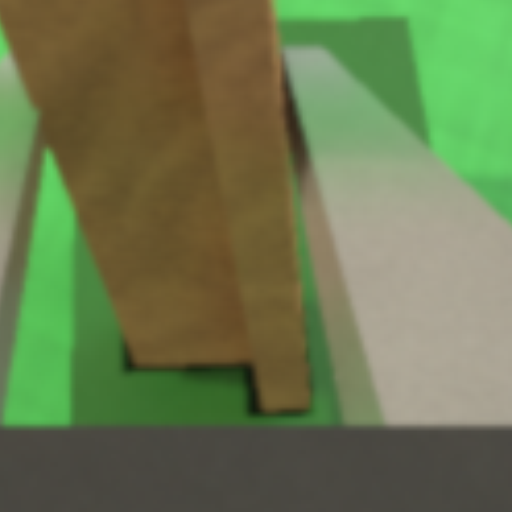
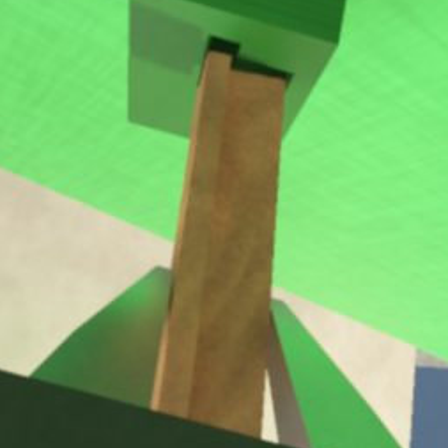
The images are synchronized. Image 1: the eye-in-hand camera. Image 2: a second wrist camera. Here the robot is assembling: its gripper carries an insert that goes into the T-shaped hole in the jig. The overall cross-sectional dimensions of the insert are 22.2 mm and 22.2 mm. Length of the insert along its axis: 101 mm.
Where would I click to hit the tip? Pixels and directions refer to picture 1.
[220, 325]

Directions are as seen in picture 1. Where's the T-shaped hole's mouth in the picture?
[213, 318]

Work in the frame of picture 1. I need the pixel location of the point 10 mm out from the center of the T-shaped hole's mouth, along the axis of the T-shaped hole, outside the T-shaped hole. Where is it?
[216, 291]

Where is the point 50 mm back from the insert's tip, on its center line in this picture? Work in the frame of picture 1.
[180, 158]

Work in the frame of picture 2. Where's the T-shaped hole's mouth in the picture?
[245, 74]

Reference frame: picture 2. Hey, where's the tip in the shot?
[241, 80]

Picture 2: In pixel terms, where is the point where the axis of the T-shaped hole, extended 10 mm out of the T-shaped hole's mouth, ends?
[237, 103]

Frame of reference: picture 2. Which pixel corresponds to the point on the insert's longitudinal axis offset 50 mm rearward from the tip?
[222, 254]

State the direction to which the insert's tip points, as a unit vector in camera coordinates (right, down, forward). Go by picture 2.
[0.11, -0.90, 0.43]

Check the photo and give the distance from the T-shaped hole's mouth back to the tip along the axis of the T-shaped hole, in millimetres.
3.6 mm

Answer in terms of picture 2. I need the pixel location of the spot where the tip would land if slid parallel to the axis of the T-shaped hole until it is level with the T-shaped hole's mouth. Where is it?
[244, 69]

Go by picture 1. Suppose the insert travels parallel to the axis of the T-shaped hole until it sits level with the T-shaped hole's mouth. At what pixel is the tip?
[219, 334]

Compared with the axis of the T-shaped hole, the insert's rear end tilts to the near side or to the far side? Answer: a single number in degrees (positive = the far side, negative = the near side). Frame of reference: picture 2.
0

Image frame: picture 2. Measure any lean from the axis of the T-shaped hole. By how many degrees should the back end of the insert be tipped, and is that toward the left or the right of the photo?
7°, toward the left.

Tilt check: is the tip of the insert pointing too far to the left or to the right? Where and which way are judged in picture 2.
left

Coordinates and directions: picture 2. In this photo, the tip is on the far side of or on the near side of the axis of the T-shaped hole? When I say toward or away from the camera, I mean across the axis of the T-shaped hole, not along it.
near side

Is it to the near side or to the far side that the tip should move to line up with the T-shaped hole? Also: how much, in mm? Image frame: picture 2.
far side, 2.2 mm

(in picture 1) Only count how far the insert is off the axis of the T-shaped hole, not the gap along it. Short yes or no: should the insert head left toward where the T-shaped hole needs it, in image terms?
Yes

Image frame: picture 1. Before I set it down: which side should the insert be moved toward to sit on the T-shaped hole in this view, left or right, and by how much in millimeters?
Left, 1.0 millimeters
